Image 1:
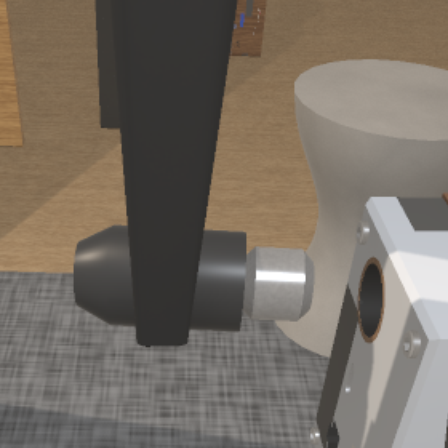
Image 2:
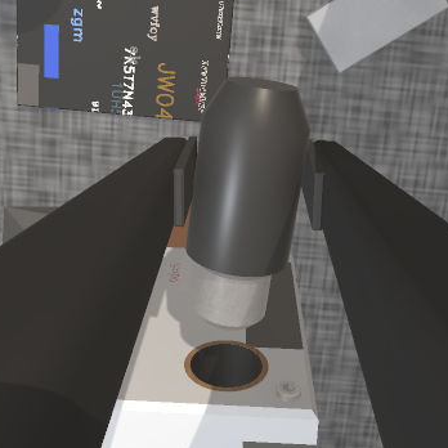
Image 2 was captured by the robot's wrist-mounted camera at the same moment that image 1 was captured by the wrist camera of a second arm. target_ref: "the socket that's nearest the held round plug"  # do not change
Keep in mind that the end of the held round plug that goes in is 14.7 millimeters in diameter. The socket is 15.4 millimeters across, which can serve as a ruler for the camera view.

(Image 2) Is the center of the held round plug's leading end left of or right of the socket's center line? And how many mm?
Left, 0.1 mm

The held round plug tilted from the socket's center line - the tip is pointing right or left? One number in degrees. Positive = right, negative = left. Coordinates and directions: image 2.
-6

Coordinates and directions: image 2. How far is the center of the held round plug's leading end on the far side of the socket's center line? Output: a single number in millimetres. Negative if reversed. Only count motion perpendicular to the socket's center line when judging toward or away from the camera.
-3.5

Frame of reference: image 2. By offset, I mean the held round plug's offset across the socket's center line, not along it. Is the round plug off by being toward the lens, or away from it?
Toward the lens, 3.5 mm.

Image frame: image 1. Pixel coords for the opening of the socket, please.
(370, 300)

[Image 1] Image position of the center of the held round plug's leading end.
(310, 286)

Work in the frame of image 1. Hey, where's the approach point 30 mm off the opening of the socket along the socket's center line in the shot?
(228, 299)

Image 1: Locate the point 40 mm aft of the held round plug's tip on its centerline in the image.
(115, 275)

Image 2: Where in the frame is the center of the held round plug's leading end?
(227, 316)

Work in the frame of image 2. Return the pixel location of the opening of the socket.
(226, 364)

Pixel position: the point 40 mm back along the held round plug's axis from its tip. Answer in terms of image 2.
(256, 123)

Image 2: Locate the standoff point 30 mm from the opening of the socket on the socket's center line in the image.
(231, 233)

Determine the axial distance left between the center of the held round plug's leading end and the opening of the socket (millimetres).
13.5 mm

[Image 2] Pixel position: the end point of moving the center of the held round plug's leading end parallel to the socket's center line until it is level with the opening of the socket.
(225, 374)

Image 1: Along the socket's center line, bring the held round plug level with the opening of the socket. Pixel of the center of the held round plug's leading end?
(374, 286)

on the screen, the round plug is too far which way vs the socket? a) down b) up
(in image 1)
b

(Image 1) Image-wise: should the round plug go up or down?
Down
